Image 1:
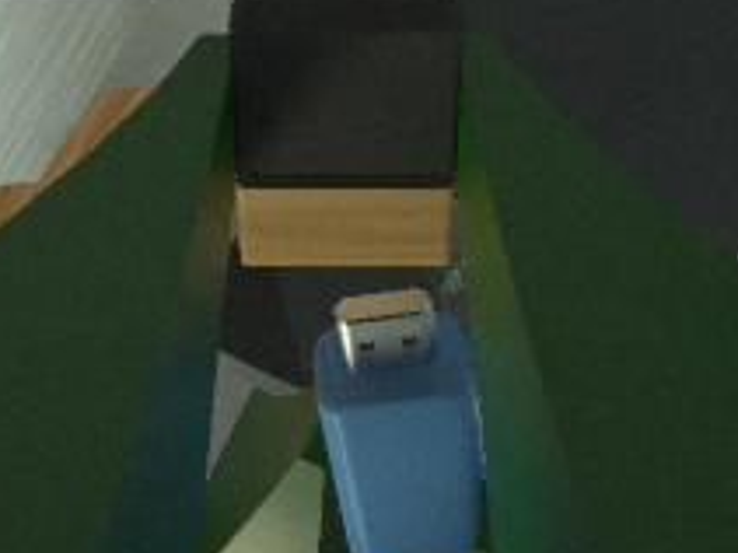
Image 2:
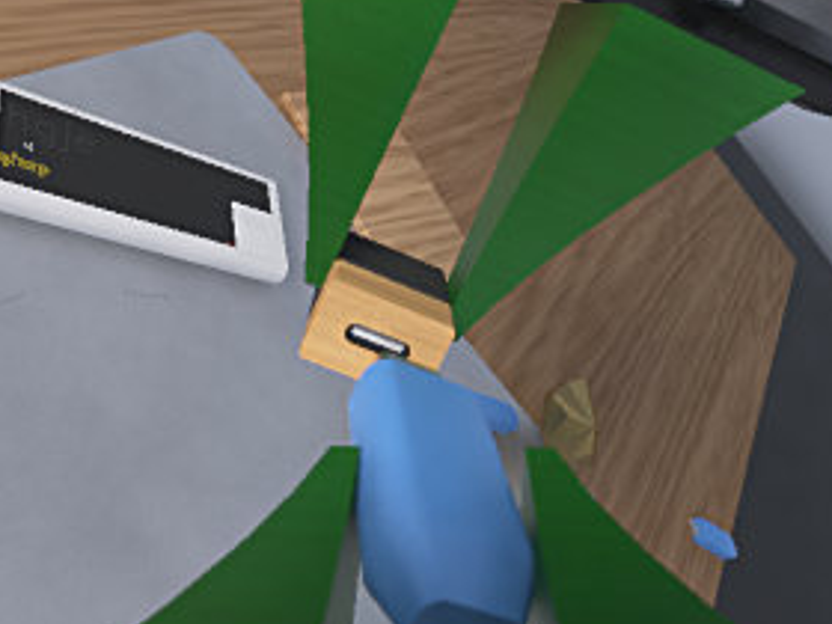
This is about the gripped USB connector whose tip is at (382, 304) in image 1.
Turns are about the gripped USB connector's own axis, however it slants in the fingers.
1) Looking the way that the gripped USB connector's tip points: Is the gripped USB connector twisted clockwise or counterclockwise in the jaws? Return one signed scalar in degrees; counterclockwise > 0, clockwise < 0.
-27

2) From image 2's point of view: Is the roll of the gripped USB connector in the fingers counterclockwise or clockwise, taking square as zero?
Clockwise

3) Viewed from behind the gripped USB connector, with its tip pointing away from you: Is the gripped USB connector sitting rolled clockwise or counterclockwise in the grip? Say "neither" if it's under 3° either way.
Clockwise

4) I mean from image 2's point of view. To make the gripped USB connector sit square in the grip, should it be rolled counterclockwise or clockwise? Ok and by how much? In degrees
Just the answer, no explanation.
Counterclockwise, 27°
